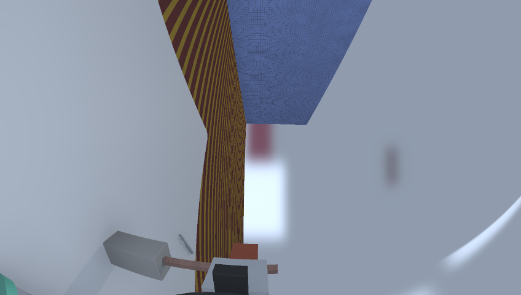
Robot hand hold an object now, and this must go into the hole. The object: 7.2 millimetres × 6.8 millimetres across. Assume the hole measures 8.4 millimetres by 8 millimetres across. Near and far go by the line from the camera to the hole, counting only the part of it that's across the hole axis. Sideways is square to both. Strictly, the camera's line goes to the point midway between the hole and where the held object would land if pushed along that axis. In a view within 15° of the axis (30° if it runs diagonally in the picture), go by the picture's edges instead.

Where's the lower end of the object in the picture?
(165,260)
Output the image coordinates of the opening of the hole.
(164,261)
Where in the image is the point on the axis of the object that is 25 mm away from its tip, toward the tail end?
(196,265)
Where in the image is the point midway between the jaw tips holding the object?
(246,265)
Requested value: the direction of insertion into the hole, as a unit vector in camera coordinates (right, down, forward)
[-1.00, -0.01, 0.00]
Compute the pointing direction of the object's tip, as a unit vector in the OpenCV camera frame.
[-1.00, 0.01, -0.01]
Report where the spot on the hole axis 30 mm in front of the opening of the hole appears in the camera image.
(202,268)
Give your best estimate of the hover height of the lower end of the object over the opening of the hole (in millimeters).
0.2
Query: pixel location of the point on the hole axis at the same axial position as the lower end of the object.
(164,261)
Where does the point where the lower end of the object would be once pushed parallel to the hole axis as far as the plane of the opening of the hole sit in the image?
(165,260)
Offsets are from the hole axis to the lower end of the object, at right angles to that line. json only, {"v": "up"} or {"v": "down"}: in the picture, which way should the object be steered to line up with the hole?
{"v": "down"}
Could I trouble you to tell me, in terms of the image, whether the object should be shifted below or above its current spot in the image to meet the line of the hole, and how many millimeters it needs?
Below, 1.3 mm
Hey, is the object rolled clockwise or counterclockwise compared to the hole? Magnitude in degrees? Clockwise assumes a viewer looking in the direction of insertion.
Hard to tell from this view: probably between 52 degrees clockwise and 0 degrees. A closer look or another angle would help.
